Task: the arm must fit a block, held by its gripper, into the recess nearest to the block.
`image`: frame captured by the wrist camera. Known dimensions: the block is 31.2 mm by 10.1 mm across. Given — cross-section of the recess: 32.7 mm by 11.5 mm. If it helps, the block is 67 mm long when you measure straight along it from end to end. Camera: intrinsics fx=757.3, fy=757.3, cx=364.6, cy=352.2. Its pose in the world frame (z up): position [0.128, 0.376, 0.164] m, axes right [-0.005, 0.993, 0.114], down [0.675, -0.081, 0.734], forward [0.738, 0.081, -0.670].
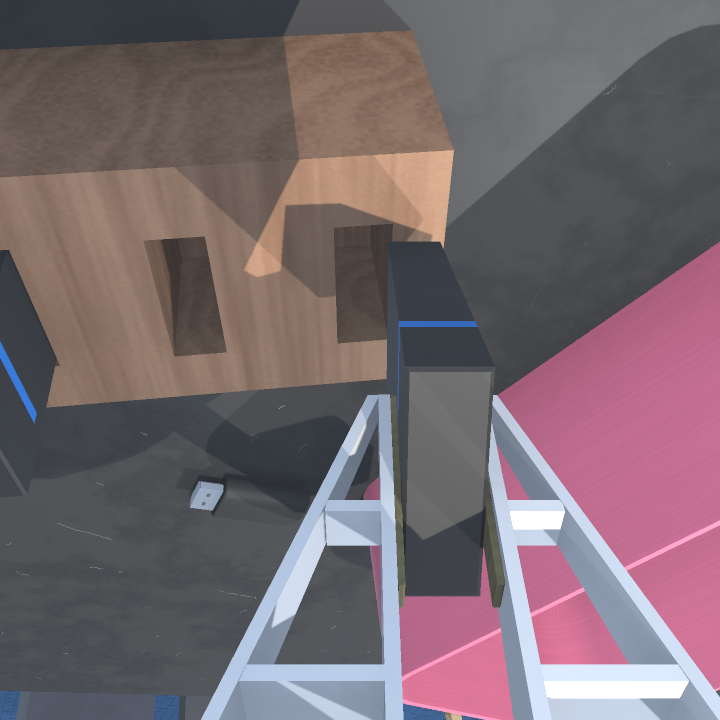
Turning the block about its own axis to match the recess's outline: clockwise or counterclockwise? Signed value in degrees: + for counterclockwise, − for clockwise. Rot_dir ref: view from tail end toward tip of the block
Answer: 1
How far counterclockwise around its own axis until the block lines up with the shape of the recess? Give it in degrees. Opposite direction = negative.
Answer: 1
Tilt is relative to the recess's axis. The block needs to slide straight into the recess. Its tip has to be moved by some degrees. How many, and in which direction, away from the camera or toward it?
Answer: 28 degrees, toward the camera.
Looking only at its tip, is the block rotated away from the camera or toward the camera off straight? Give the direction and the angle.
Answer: Away from the camera, 28°
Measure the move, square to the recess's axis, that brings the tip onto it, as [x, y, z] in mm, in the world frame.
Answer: [0.1, -8.8, 0.0]
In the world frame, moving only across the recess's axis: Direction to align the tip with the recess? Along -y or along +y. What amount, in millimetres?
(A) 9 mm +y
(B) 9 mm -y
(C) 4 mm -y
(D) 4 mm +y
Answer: B
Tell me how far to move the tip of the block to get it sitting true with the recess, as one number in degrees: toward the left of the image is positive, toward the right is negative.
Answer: 2°
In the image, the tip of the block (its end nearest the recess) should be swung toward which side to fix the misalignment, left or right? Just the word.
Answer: left
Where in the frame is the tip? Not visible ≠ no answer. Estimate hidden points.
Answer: (412, 317)
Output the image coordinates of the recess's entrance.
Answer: (363, 288)
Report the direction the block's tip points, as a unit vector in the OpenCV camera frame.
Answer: [0.00, -0.35, 0.94]
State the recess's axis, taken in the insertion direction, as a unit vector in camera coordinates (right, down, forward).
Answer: [-0.11, -0.73, 0.67]
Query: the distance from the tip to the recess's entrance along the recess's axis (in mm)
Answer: 10 mm
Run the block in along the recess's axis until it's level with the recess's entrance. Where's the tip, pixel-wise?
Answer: (404, 284)
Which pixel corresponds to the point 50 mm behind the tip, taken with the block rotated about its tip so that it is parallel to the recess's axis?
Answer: (461, 541)
